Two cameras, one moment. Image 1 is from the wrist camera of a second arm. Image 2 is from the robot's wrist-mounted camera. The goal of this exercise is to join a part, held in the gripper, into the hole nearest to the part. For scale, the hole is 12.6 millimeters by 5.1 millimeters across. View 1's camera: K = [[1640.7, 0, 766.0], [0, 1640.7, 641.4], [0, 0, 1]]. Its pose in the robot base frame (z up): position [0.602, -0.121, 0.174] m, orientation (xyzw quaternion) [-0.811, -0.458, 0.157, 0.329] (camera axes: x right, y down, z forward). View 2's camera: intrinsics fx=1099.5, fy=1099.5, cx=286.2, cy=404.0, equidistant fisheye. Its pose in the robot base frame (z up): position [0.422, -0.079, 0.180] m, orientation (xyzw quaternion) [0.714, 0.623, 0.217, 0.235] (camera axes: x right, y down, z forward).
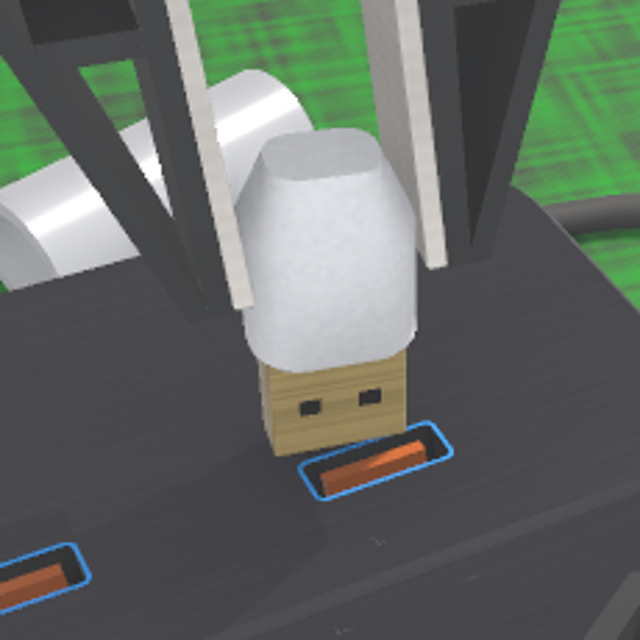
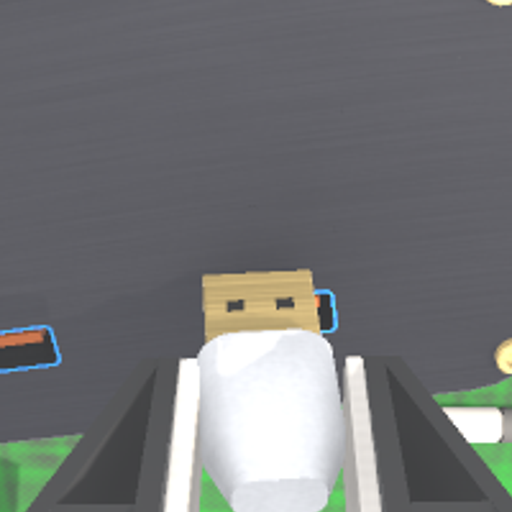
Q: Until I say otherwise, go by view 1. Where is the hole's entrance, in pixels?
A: (376, 460)

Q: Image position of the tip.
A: (335, 428)

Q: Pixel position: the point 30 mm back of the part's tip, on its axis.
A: (322, 160)

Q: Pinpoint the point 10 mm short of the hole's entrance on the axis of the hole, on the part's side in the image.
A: (361, 372)

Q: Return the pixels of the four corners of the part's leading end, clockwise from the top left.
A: (263, 423), (392, 400), (407, 434), (275, 458)

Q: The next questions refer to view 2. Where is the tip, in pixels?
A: (256, 286)

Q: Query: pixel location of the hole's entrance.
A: (278, 317)

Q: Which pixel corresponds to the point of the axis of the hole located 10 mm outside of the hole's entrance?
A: (279, 367)

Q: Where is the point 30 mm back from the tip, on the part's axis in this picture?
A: (279, 493)

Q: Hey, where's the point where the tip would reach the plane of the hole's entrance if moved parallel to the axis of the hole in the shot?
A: (256, 282)

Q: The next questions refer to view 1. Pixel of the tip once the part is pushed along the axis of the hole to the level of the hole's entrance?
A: (337, 436)

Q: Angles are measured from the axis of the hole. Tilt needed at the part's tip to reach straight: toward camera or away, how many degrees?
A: Toward, 8°

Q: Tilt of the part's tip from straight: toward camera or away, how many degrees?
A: Away, 8°

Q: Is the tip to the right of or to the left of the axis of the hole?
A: Left

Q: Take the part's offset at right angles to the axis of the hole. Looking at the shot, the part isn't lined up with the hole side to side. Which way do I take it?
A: Right

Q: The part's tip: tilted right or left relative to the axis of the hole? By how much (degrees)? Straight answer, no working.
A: Left, 5°

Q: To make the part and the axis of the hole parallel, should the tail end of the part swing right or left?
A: Left

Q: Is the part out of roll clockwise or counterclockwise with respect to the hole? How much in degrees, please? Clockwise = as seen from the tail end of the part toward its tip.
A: Clockwise, 8°

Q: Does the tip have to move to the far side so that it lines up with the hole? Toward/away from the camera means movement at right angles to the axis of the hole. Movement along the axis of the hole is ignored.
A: No

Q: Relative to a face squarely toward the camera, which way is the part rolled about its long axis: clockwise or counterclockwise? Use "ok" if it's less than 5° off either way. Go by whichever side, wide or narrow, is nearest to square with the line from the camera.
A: Counterclockwise

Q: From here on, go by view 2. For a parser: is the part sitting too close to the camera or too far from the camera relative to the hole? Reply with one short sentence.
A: It is too close to the camera.
